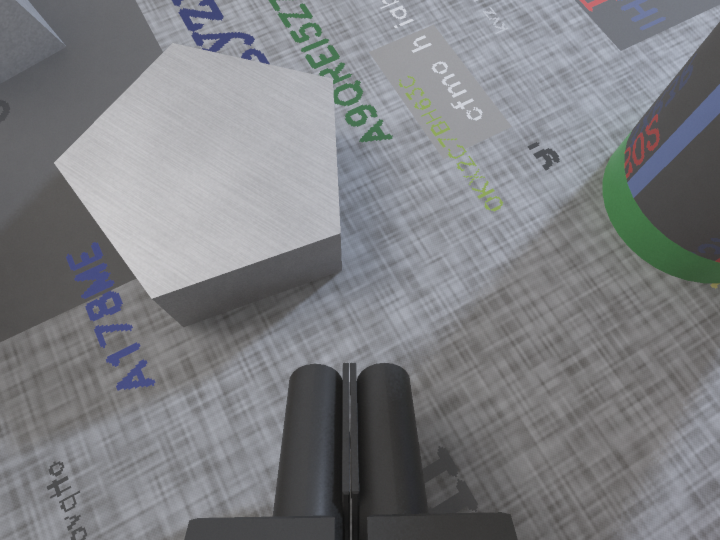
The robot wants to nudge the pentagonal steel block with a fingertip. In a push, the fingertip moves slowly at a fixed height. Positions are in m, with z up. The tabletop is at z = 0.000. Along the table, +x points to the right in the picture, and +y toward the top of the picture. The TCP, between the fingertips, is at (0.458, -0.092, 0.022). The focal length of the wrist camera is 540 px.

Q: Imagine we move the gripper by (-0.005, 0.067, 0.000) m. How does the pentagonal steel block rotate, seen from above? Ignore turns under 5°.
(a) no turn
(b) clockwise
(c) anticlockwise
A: c

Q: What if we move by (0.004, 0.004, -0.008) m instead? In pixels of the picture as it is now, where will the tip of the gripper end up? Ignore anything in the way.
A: (367, 386)

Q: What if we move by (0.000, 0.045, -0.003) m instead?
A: (351, 229)

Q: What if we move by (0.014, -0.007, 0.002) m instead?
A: (411, 428)
